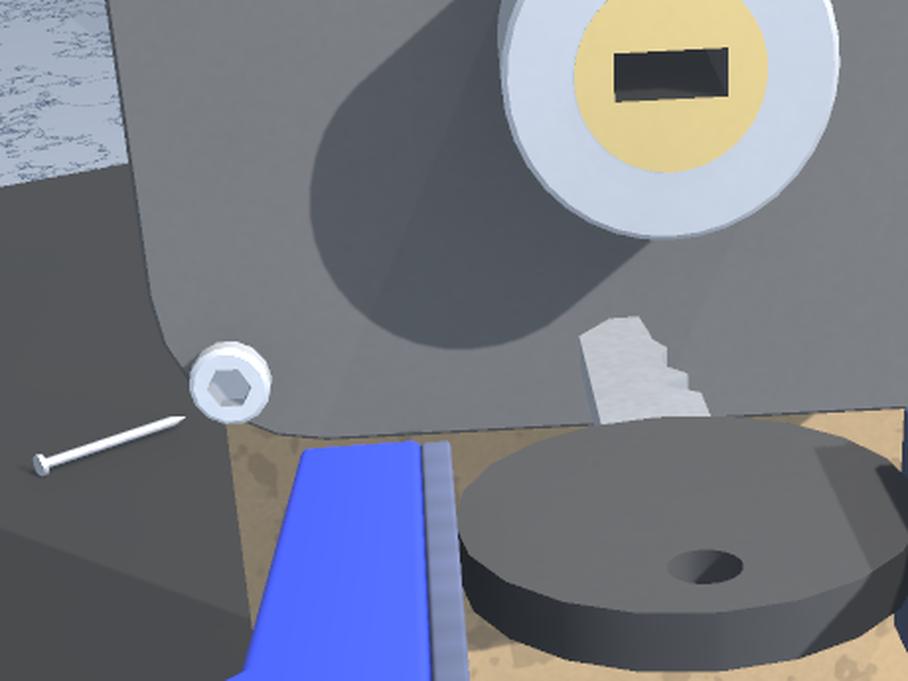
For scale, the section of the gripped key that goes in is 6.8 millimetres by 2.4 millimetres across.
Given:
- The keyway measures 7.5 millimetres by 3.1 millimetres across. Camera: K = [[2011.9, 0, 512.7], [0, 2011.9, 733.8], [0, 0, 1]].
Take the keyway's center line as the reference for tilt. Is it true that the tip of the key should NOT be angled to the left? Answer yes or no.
yes
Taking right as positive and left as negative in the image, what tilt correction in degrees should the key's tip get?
2°
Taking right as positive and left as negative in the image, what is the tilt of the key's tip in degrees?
-2°
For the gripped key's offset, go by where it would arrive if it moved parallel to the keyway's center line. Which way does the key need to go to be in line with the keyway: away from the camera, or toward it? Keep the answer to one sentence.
It needs to go toward the camera.
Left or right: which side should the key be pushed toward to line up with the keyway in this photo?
right
